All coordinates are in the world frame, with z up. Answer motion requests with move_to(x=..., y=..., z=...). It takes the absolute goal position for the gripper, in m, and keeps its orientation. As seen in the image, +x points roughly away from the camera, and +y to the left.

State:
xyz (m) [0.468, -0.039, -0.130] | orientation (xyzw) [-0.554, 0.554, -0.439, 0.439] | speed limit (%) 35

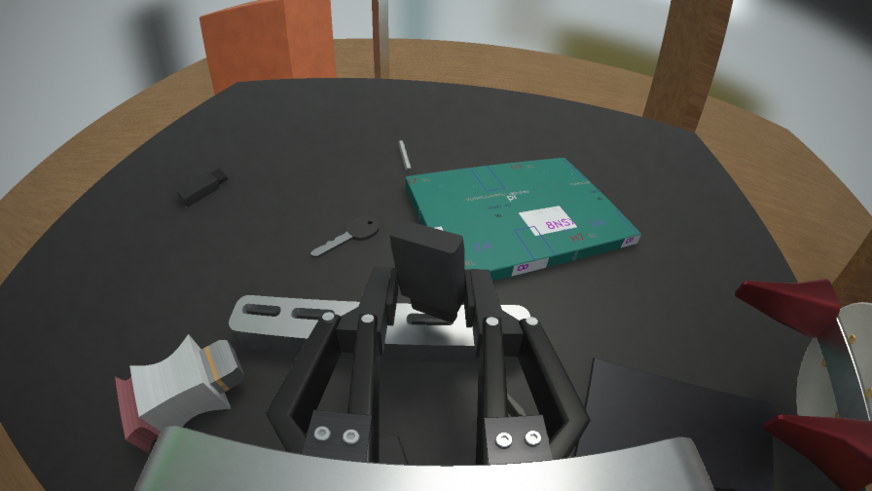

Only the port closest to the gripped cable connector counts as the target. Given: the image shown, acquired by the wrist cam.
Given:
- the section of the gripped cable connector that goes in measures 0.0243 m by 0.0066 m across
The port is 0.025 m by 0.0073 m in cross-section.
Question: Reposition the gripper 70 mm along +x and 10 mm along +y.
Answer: move_to(x=0.538, y=-0.029, z=-0.130)
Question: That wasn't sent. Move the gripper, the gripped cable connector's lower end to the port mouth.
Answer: move_to(x=0.469, y=-0.037, z=-0.139)
